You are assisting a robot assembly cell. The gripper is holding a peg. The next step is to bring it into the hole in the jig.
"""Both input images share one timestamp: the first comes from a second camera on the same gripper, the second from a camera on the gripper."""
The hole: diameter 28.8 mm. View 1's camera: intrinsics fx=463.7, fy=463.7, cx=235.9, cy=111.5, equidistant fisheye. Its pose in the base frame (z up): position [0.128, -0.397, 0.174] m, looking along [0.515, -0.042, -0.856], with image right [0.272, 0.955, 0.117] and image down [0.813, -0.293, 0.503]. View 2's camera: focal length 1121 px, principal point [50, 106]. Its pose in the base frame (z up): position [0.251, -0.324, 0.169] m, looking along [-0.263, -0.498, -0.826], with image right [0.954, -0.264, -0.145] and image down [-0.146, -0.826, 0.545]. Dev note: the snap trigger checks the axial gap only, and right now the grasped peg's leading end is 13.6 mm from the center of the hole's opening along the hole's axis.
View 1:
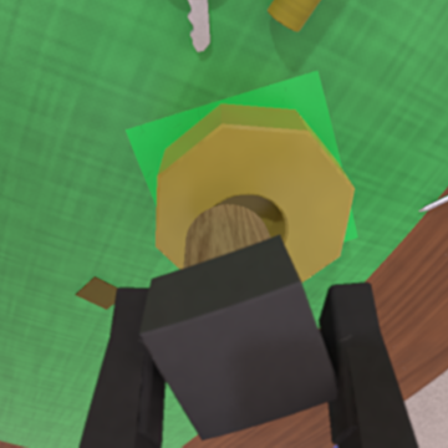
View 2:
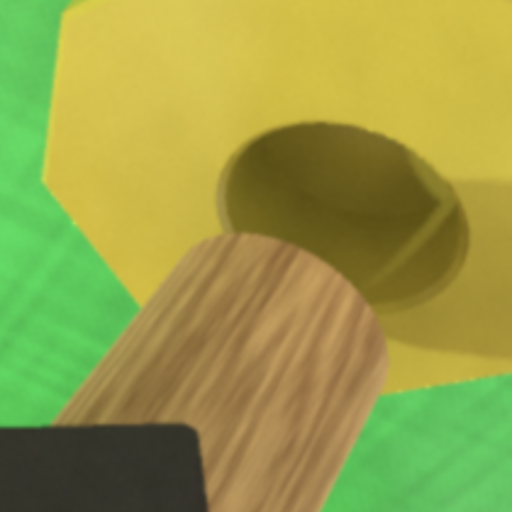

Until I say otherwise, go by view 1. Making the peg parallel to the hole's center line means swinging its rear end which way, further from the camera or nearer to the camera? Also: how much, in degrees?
Further, 9.4 deg
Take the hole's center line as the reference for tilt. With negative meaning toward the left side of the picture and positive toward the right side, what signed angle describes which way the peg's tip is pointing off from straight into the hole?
-2.6°
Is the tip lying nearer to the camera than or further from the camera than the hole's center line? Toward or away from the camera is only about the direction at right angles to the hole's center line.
Nearer
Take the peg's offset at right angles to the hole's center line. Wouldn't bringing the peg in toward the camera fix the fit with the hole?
No
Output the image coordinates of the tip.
[227, 244]
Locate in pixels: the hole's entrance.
[245, 231]
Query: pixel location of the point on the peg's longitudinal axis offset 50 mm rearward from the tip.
[240, 327]
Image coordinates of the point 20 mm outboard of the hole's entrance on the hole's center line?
[249, 263]
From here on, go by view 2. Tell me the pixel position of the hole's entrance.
[336, 222]
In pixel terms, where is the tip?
[274, 328]
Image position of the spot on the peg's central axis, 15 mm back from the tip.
[219, 414]
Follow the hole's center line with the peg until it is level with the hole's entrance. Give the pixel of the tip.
[300, 253]
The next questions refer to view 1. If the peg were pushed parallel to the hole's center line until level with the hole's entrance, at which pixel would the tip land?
[226, 223]
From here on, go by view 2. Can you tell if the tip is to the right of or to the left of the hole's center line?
Left
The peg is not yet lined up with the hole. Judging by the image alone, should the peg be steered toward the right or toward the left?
Toward the right
